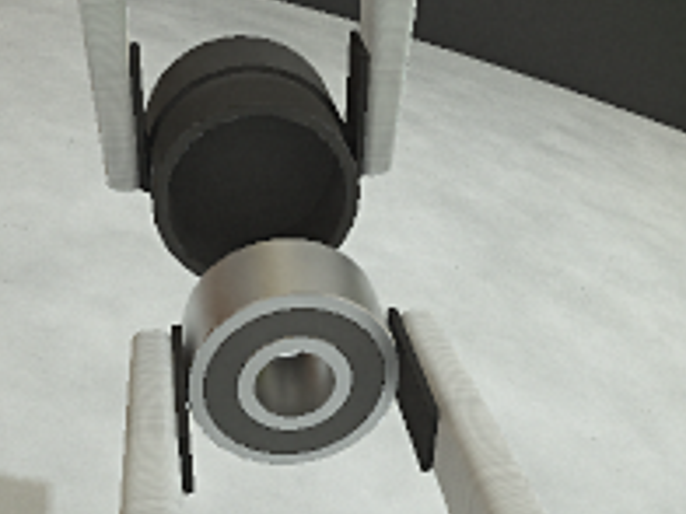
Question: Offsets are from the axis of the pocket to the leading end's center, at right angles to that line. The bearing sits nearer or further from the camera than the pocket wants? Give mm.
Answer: Further, 10.1 mm.
